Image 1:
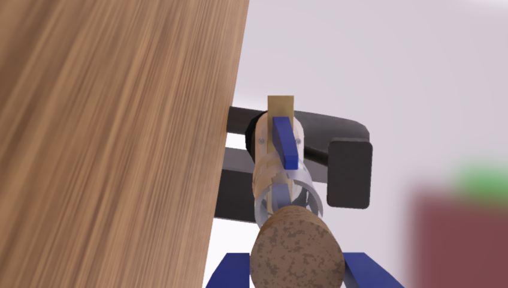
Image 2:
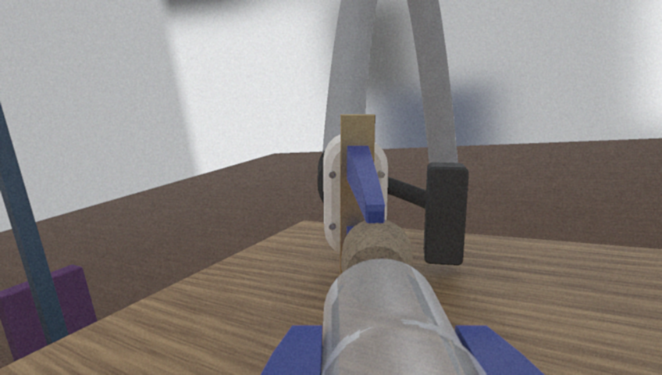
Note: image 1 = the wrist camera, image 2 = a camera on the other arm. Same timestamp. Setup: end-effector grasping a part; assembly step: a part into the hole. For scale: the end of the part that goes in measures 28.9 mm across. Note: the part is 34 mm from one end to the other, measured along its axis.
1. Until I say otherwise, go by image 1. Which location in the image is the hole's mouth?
[288, 212]
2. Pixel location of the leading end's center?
[293, 233]
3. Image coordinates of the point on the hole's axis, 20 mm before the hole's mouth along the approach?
[292, 228]
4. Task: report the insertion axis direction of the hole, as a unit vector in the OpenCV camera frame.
[0.01, -0.16, 0.99]
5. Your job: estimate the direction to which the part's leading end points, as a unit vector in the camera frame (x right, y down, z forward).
[0.08, -0.07, 0.99]
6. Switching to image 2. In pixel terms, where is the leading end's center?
[377, 277]
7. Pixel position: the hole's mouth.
[380, 312]
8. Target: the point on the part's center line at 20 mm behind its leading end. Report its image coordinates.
[376, 262]
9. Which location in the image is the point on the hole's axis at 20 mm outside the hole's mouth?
[374, 285]
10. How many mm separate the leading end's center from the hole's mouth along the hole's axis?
29.1 mm
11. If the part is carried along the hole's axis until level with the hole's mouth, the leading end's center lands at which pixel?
[386, 314]
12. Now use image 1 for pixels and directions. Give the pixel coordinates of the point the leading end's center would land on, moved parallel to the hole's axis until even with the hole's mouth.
[287, 208]
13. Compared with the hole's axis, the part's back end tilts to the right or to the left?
left
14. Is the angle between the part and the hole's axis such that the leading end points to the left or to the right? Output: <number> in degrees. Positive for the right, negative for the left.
2.8
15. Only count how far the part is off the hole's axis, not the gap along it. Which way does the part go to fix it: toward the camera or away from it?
Away from the camera, 2.0 mm.
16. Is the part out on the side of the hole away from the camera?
No
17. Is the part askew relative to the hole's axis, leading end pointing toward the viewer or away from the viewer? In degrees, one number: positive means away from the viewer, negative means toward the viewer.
6.5
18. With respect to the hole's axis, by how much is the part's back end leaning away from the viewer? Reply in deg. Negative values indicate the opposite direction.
-6.5
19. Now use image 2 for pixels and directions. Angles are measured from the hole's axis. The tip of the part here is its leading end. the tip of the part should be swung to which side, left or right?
right
